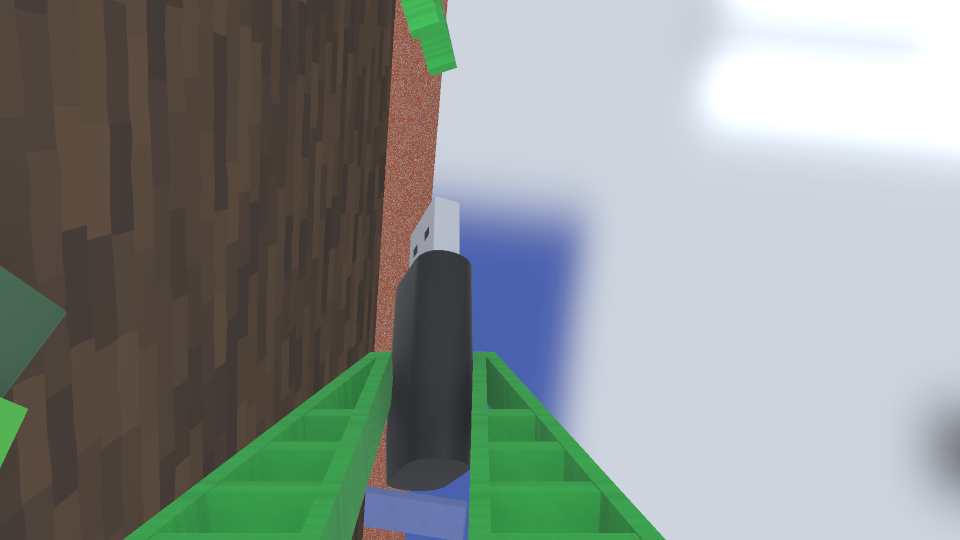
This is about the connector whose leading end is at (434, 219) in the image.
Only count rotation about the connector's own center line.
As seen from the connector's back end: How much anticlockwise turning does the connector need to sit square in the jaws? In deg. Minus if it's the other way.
25
